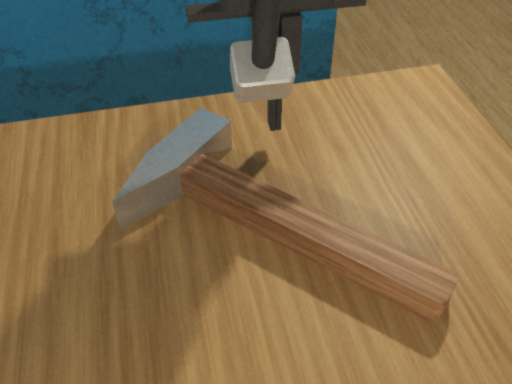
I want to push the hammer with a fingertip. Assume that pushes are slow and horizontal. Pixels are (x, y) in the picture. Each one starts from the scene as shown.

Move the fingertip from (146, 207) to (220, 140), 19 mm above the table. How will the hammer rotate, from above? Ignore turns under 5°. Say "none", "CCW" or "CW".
CCW

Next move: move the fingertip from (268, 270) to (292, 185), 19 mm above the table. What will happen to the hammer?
It slides, and turns counterclockwise by about 30° (seen from above).

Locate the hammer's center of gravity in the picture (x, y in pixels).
(192, 166)

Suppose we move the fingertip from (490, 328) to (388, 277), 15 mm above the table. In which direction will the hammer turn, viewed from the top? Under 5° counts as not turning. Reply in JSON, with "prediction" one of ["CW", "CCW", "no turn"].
{"prediction": "no turn"}

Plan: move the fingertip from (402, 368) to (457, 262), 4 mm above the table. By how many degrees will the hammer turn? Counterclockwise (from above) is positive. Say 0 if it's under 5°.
16

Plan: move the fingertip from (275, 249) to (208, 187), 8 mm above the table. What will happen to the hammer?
It slides, and turns counterclockwise by about 20° (seen from above).

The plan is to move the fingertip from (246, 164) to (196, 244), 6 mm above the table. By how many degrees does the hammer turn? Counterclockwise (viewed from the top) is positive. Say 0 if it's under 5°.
-50

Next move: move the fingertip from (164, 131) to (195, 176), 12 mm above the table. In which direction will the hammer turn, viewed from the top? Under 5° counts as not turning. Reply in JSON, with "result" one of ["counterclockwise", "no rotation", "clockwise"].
{"result": "no rotation"}
